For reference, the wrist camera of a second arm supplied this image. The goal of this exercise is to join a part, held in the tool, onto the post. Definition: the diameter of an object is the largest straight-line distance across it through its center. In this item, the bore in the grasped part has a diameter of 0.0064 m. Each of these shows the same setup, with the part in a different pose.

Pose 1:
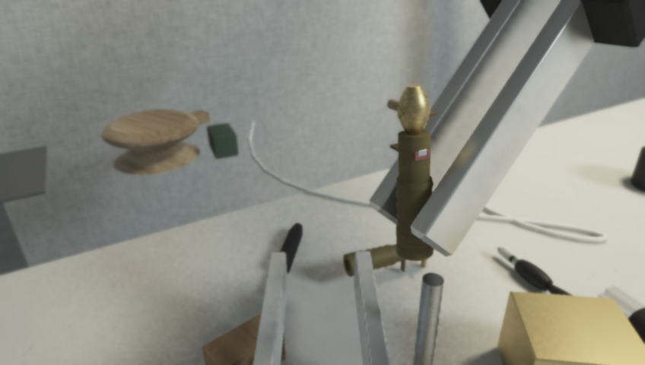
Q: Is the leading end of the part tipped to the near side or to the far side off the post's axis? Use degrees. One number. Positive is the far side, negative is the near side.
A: -5
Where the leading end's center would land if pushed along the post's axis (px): (414, 259)
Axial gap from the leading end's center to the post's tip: 2.7 mm

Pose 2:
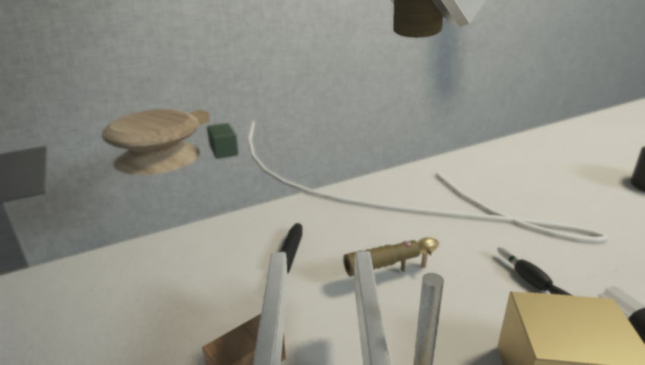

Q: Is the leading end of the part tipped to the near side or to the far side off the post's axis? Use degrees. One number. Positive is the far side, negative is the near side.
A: 11
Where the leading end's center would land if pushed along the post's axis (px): (399, 265)
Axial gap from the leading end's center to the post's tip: 68.0 mm

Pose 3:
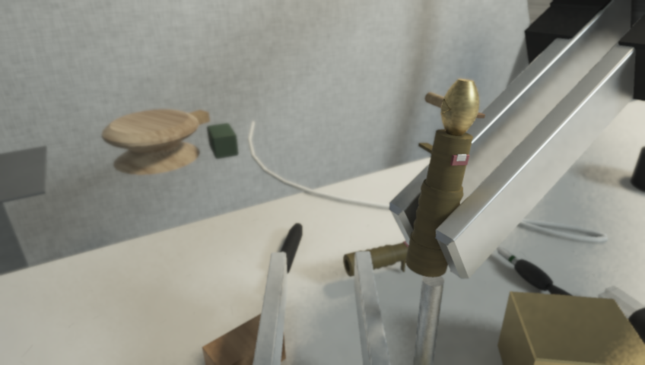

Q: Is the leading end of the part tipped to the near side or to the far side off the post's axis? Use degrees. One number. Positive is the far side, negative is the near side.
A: -7
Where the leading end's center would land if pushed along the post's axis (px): (423, 287)
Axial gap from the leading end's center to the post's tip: 7.7 mm

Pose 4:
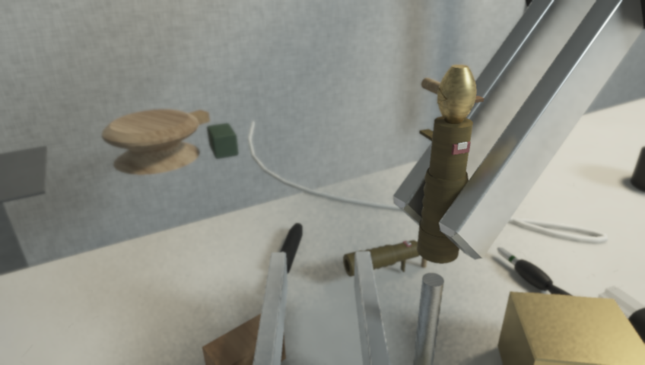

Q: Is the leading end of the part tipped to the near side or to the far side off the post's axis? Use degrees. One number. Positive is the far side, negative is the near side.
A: 0
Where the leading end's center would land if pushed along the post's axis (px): (433, 282)
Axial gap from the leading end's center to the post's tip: 10.8 mm

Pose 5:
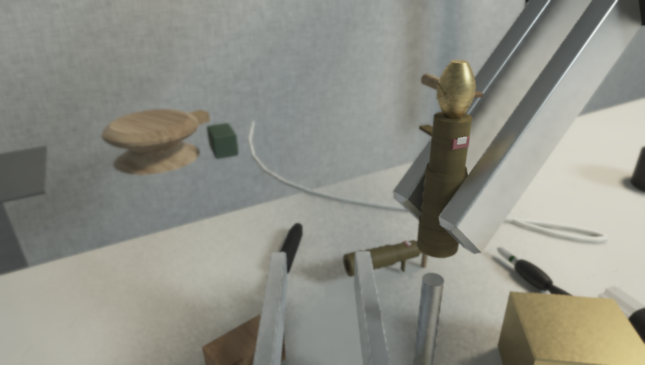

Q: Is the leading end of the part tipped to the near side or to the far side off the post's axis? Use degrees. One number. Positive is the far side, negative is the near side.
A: 0
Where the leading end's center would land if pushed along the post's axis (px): (433, 279)
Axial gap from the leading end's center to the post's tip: 11.5 mm

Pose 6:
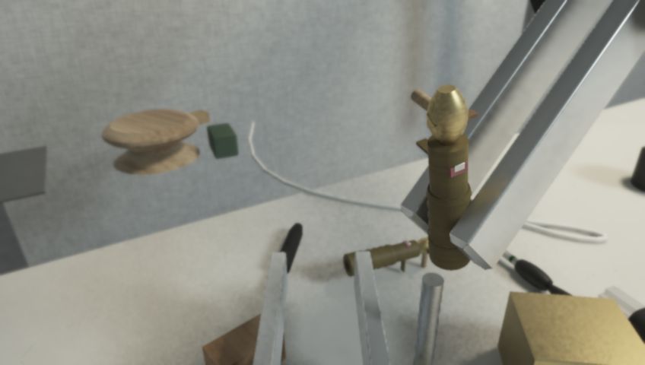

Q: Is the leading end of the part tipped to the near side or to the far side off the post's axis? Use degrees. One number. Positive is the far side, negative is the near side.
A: 13
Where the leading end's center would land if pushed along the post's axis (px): (445, 283)
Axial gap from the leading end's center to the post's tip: 9.9 mm

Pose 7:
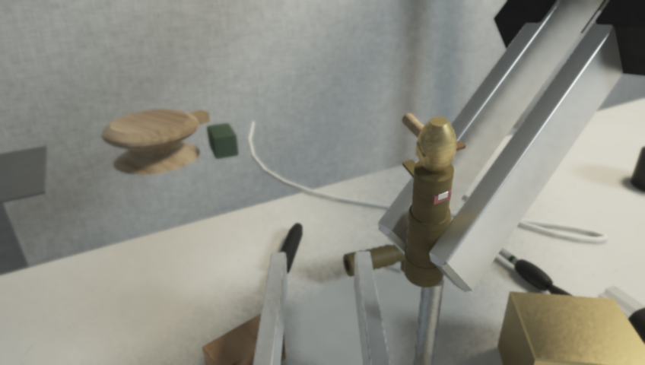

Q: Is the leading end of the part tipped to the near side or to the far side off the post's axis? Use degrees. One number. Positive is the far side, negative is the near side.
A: 14
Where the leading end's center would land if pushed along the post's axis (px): (422, 281)
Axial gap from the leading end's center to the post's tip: 3.6 mm

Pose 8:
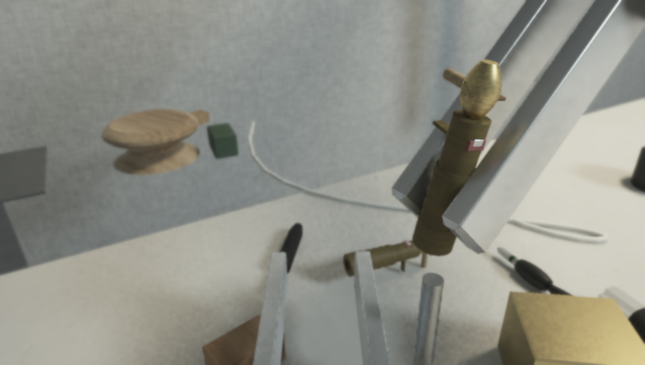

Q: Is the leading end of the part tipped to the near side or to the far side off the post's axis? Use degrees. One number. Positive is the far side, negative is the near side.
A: 1
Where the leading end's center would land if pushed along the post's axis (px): (427, 279)
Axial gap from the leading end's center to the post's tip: 12.5 mm
